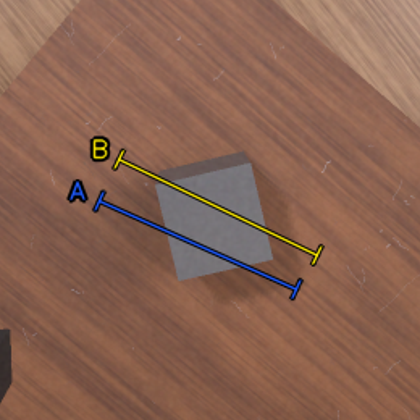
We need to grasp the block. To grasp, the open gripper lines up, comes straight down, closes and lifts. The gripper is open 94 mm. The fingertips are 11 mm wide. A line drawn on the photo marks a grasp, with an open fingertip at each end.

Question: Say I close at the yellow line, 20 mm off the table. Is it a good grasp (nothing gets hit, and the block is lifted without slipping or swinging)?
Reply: Yes.
